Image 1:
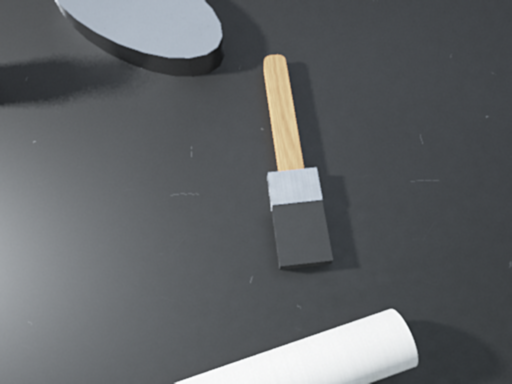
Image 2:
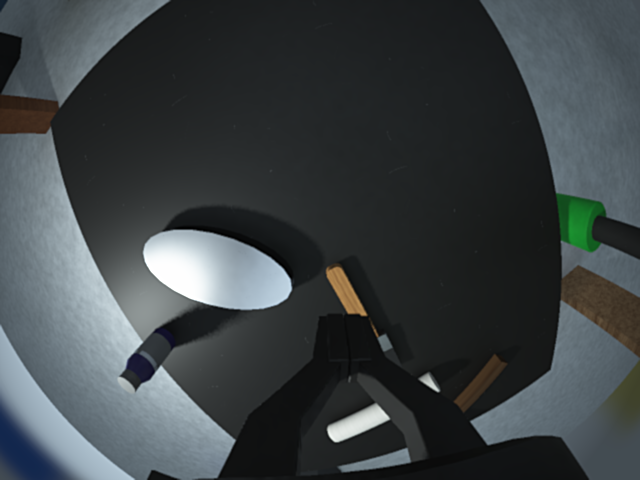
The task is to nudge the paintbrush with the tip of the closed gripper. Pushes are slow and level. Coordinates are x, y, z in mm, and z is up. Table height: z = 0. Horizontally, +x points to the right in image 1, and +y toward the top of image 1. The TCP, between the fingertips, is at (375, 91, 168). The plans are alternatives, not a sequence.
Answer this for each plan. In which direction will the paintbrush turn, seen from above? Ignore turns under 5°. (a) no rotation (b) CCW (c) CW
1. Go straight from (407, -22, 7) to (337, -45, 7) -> b
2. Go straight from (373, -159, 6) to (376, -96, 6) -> a
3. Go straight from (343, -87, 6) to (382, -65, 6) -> b
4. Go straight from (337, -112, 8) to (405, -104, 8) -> b
